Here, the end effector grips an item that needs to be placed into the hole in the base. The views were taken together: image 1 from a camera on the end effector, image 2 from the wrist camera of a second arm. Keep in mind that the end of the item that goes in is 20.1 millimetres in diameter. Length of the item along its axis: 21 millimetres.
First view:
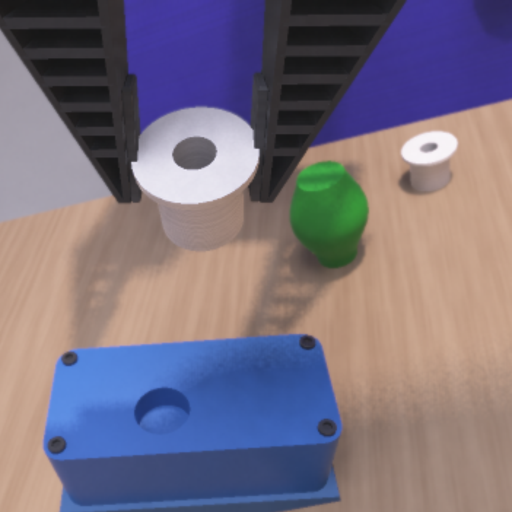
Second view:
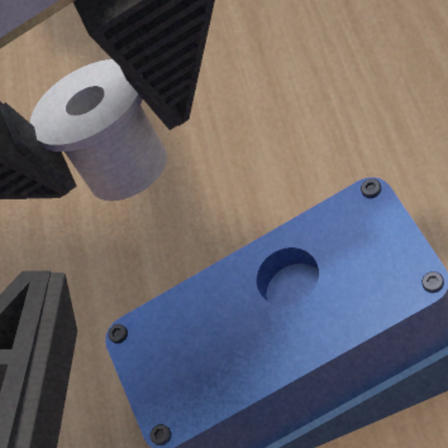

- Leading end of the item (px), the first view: [202, 217]
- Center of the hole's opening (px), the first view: [162, 410]
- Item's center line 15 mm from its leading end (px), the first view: [197, 173]
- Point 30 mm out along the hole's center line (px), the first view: [152, 357]
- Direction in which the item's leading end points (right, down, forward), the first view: [0.10, 0.43, 0.90]
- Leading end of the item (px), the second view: [128, 169]
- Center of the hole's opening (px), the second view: [287, 276]
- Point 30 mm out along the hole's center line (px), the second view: [260, 231]
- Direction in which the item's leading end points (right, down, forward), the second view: [0.35, 0.58, 0.73]
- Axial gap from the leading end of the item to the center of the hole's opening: 82 mm
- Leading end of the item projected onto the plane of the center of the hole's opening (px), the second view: [235, 306]
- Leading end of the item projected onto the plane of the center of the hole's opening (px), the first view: [214, 406]
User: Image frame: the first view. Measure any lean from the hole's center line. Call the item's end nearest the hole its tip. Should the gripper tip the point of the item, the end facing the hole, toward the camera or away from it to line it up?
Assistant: Toward the camera
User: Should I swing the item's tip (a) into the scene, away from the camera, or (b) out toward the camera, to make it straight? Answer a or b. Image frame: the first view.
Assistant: b
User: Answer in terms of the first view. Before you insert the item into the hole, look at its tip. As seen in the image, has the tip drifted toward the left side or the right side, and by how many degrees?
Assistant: The right side, 4 degrees
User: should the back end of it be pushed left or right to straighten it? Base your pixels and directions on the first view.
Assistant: right
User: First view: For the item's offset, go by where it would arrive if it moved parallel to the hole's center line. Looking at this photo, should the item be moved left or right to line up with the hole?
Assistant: It should be moved left.
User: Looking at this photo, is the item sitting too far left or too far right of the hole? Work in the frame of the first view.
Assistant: It's sitting too far right.
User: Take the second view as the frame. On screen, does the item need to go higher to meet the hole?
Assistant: Yes
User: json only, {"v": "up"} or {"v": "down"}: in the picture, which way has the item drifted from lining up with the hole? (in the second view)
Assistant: {"v": "down"}
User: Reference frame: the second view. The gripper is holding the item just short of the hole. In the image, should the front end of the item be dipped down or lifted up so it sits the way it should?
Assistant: up
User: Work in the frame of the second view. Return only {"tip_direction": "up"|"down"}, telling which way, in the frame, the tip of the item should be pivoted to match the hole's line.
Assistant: {"tip_direction": "up"}
